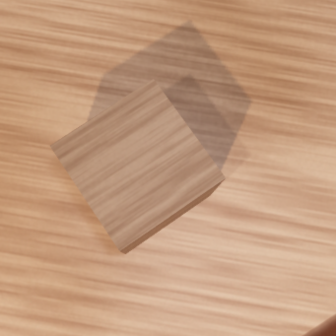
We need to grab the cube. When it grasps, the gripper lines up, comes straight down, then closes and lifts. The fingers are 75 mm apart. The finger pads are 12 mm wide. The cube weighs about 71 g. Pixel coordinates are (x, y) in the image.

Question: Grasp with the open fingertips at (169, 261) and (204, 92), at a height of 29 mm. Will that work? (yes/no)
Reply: no
